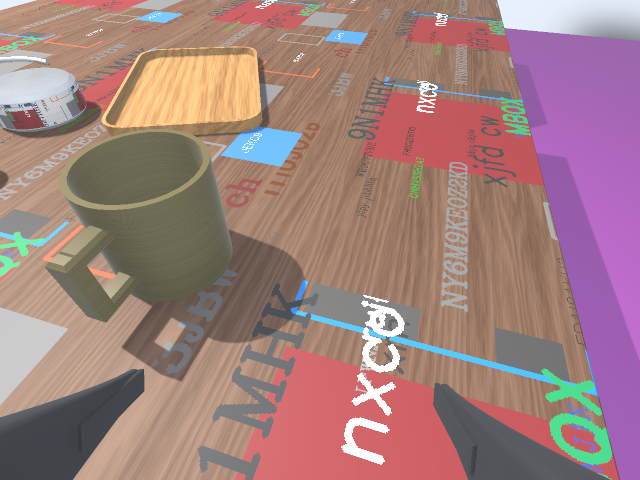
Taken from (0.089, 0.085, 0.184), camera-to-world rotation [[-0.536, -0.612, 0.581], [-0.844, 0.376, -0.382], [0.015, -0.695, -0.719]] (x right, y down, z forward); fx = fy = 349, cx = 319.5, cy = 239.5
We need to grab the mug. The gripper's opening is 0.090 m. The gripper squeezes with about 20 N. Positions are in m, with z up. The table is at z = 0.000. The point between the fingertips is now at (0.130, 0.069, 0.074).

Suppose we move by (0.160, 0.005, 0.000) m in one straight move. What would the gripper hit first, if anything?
The mug

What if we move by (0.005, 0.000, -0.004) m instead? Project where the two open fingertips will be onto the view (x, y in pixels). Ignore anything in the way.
(145, 372) and (420, 385)

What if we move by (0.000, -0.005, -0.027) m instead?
(182, 402) and (424, 414)

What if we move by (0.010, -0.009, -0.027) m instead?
(186, 375) and (415, 386)

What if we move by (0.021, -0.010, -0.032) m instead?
(182, 356) and (393, 366)
